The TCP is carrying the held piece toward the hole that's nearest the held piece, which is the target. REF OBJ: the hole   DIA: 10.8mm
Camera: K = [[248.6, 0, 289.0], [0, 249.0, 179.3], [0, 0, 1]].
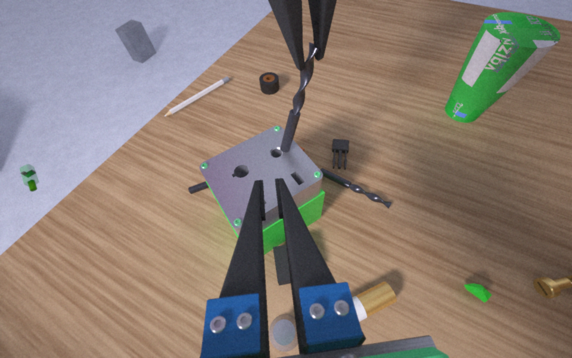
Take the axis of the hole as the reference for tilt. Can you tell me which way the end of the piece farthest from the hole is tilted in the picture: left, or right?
Right

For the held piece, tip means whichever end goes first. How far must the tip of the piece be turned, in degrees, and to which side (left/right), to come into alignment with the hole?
16 degrees, right

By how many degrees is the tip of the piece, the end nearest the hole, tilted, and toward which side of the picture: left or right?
16° to the left

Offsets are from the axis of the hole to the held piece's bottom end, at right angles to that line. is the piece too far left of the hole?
no

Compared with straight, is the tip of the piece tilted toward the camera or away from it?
The tip is tilted 7° toward the camera.
